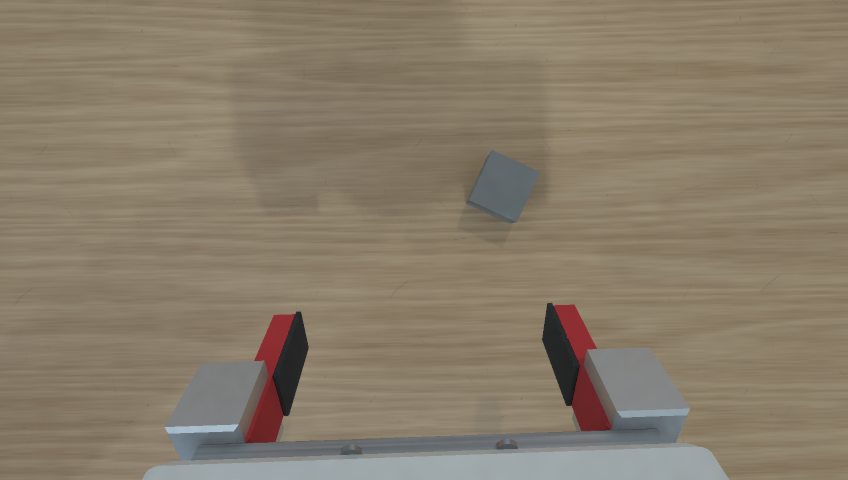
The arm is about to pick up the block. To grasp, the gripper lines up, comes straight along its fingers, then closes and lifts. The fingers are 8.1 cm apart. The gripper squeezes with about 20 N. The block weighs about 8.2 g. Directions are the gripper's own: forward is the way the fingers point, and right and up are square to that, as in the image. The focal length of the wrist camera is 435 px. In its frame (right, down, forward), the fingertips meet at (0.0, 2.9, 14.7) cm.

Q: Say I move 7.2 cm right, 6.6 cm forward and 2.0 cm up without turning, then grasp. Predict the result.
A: A finger hits the block on the way in.

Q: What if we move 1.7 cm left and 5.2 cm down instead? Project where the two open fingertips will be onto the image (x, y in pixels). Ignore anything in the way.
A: (284, 430) and (488, 423)

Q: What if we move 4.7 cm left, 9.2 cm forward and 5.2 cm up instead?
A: (228, 113) and (403, 107)

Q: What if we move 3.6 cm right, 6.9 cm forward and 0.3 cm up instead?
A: (412, 222) and (583, 217)

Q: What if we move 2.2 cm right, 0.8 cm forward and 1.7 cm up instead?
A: (368, 271) and (610, 263)

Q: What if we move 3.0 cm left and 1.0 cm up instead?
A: (209, 308) and (457, 300)

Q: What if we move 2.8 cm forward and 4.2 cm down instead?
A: (334, 359) and (517, 353)

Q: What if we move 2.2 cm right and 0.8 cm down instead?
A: (372, 344) and (605, 336)
